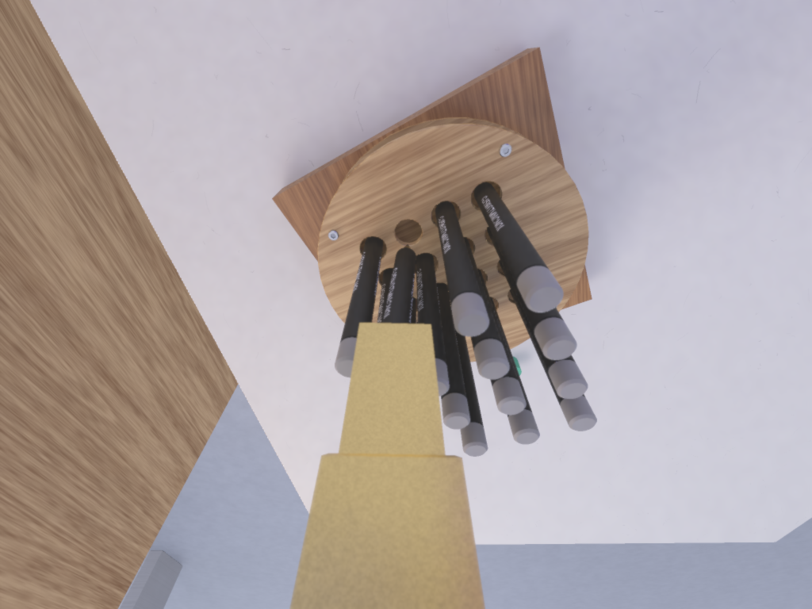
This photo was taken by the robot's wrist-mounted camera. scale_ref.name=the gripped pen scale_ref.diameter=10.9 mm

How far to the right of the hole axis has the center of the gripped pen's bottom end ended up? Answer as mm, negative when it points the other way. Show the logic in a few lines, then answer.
Leading end at (407, 245), hole at (408, 232)
Gap along the axis ≈ 2.6 mm
Pushed straight in, it lands at (407, 243)
Its miss has a component of 0.6 px to the left
Scale that way ≈ 1.78 px/mm
Offset = 0.6 / 1.78 = 0.3 mm
So: -0.3

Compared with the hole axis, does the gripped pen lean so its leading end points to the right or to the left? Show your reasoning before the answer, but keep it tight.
Leading end at (407, 245)
50 mm back along its center line: (400, 295)
If it were straight, that would be at (407, 295)
The difference has a component of 6.4 px to the left
At about 2.27 px/mm, that's 6.4 / 2.27 = 2.8 mm
Its back end leans asin(2.8 / 50) = 3° that way, so its leading end points to the right
So: right

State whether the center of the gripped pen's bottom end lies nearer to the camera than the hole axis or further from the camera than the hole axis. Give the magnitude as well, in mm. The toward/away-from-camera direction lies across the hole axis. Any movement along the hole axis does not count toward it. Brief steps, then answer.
Leading end at (407, 245), hole at (408, 232)
Gap along the axis ≈ 2.6 mm
Pushed straight in, it lands at (407, 243)
Its miss has a component of 10.3 px further from the camera
Scale that way ≈ 1.65 px/mm
Offset = 10.3 / 1.65 = 6.2 mm
So: 6.2 mm further

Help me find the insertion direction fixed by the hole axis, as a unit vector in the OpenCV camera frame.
[0.02, -0.59, 0.81]

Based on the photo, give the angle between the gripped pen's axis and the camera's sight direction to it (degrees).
26

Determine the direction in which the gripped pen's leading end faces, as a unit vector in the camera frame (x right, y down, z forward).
[0.08, -0.59, 0.81]

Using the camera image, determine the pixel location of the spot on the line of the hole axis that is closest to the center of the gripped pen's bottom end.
(408, 234)

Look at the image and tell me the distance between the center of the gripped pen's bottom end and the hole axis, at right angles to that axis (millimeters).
6.2
